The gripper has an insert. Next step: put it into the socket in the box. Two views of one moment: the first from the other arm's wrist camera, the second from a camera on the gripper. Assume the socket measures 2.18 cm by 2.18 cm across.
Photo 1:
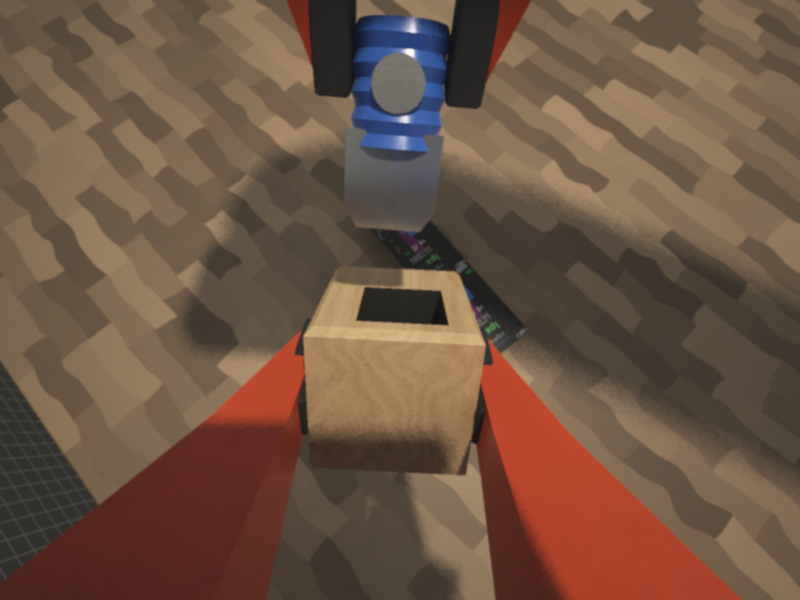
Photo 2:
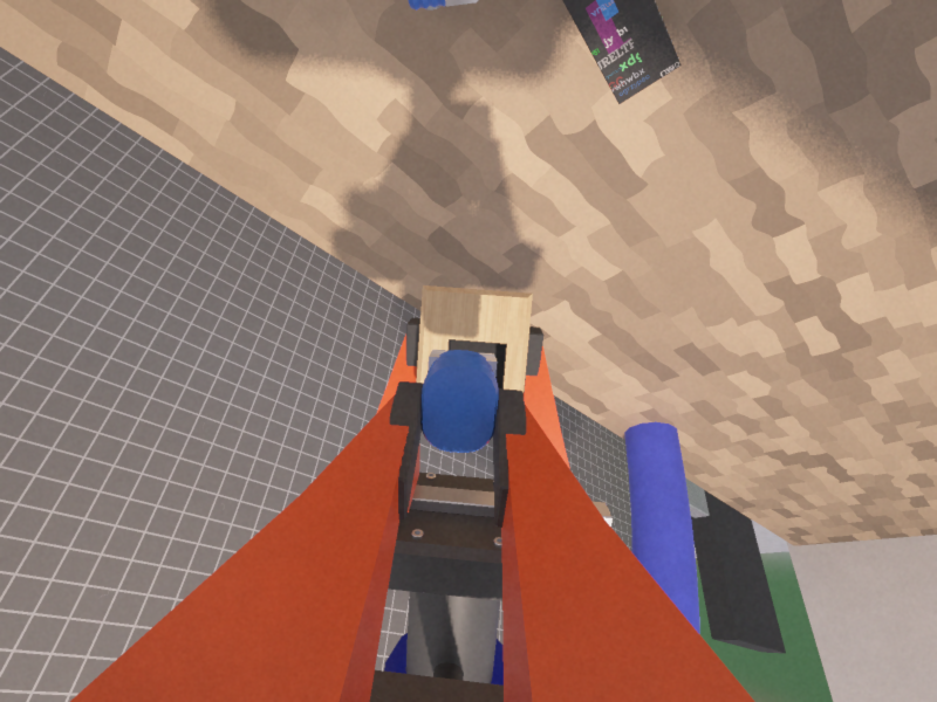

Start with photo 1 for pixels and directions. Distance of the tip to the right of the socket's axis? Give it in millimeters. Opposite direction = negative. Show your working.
Tip at [389, 221], socket at [402, 304]
Gap along the axis ≈ 21.2 mm
Pushed straight in, it lands at [386, 303]
Its miss has a component of 16.4 px to the left
Scale that way ≈ 3.85 px/mm
Offset = 16.4 / 3.85 = 4.3 mm
Answer: -4.3
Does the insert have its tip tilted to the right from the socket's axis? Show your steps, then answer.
Tip at [389, 221]
30 mm back along its center line: [399, 79]
If it were straight, that would be at [394, 79]
The difference has a component of 5.2 px to the right
At about 4.79 px/mm, that's 5.2 / 4.79 = 1.1 mm
Its tail end leans asin(1.1 / 30) = 2° that way, so its tip points to the left
Answer: no
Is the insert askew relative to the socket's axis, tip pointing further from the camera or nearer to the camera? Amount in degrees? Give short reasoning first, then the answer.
Tip at [389, 221]
30 mm back along its center line: [399, 79]
If it were straight, that would be at [394, 79]
The difference has a component of 0.5 px nearer to the camera
At about 0.58 px/mm, that's 0.5 / 0.58 = 0.9 mm
Its tail end leans asin(0.9 / 30) = 2° that way, so its tip points further from the camera
Answer: further, 2°
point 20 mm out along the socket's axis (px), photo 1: [406, 228]
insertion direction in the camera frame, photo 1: [-0.04, 0.92, 0.39]
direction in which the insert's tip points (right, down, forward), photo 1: [-0.08, 0.91, 0.41]
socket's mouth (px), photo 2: [475, 370]
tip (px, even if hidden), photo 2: [461, 378]
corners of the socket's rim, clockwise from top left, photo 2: [448, 339], [507, 343], [502, 401], [444, 396]
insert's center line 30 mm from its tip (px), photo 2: [459, 401]
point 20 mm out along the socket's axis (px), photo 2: [474, 379]
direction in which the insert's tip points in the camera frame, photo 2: [0.02, -0.13, 0.99]
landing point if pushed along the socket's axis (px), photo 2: [464, 368]
